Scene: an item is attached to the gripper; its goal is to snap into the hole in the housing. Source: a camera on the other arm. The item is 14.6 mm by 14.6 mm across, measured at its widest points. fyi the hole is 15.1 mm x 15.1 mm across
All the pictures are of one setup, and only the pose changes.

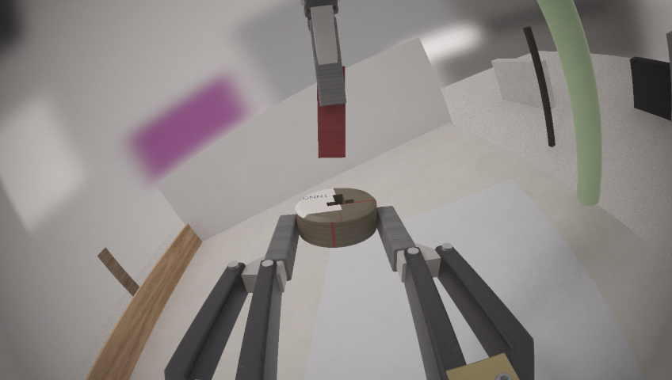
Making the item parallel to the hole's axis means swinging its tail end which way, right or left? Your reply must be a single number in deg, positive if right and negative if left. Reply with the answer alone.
-4

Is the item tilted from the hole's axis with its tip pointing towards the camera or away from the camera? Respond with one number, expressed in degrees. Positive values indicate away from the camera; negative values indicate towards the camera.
-3

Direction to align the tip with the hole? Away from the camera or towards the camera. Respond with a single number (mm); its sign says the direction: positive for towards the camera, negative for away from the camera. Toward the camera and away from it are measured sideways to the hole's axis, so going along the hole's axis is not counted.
10

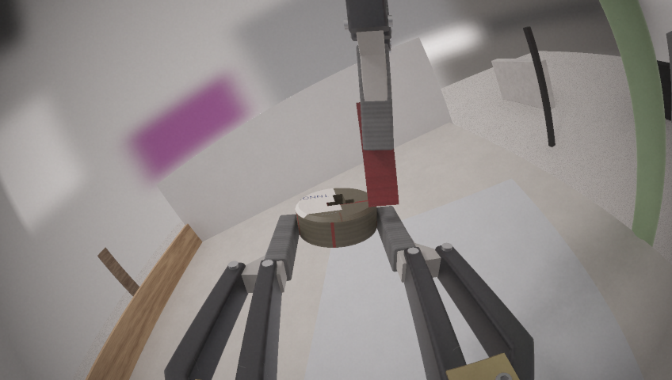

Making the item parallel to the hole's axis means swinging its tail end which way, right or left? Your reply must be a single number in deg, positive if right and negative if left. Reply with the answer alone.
4

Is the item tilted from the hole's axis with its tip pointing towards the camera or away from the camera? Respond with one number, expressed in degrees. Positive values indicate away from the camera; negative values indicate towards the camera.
-8

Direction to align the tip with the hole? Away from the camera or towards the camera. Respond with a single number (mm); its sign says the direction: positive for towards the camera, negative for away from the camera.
-13

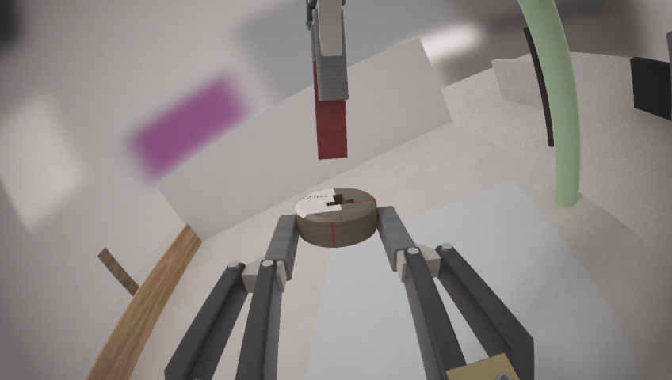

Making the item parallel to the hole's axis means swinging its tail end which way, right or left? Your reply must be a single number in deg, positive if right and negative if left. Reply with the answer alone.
-2

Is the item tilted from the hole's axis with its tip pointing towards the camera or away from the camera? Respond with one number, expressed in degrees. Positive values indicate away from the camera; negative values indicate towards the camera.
-3

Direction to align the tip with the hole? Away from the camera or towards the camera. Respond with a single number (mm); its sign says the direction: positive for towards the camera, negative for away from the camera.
1

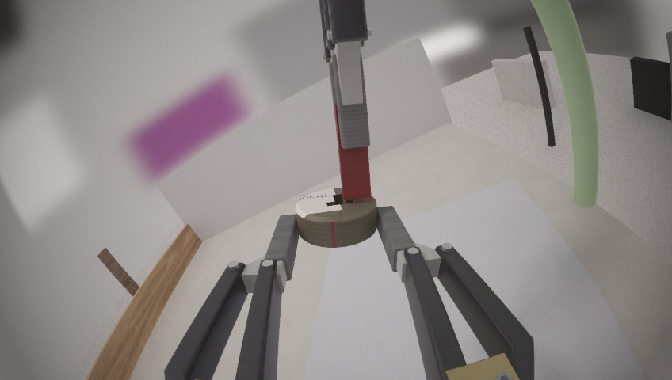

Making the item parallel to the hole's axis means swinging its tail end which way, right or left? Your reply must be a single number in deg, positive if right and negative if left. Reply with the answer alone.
1

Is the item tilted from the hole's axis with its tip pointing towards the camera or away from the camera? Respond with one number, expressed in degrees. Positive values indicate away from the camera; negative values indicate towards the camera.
-7

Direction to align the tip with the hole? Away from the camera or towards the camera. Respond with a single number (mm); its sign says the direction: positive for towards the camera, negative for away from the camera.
-1

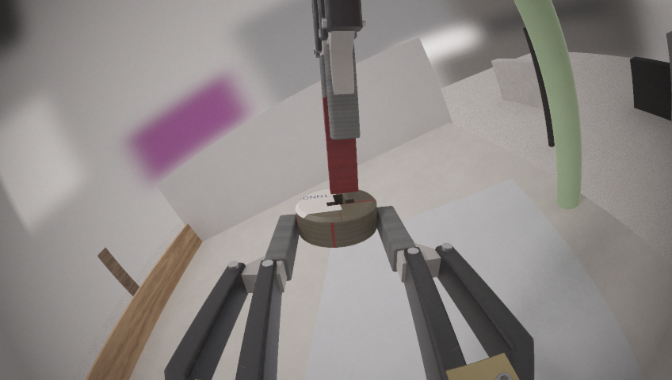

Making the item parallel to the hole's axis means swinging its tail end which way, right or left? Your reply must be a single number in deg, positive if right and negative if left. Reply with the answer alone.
0

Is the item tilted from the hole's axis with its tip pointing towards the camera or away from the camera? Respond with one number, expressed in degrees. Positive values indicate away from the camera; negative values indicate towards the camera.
-1

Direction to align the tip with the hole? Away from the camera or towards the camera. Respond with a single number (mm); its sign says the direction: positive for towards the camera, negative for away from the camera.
0
